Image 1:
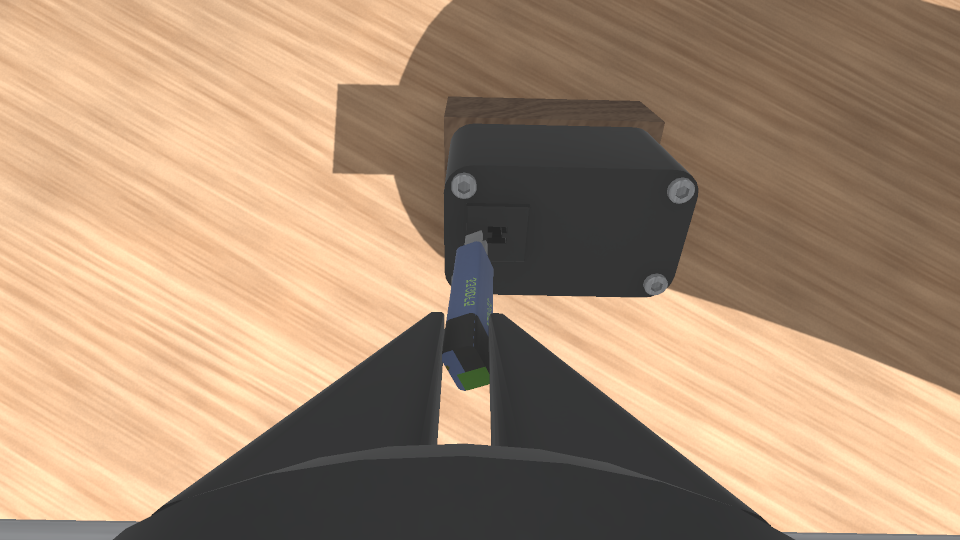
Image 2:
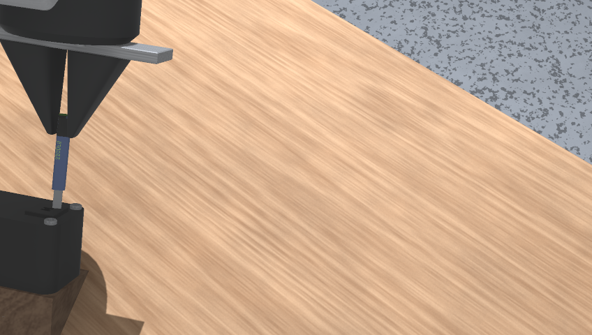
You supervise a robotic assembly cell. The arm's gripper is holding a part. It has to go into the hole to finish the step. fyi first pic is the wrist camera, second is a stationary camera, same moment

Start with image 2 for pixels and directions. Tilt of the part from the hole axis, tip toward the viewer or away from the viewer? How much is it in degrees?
Away, 2°
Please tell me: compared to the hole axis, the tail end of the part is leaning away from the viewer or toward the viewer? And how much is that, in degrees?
Toward, 2°
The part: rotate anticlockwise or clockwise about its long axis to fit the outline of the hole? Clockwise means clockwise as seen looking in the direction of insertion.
Clockwise
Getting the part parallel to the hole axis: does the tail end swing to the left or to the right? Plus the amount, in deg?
Left, 2°
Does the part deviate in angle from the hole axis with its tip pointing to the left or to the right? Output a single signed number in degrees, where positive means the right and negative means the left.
-2
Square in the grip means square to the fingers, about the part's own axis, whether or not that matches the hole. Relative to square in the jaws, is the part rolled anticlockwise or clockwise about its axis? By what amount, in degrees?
Anticlockwise, 24°
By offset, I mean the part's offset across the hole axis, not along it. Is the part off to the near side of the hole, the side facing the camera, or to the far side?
near
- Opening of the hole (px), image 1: (497, 235)
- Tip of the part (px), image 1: (476, 239)
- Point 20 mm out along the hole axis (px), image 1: (500, 273)
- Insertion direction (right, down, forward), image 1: [0.00, -0.54, 0.84]
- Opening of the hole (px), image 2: (47, 209)
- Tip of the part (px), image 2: (56, 206)
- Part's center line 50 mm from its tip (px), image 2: (64, 120)
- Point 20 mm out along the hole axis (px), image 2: (48, 174)
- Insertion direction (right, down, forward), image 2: [-0.13, 0.96, 0.25]
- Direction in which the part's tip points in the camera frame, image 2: [-0.16, 0.95, 0.27]
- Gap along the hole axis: 2.2 mm
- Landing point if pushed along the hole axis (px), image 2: (56, 210)
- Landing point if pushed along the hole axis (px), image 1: (476, 235)
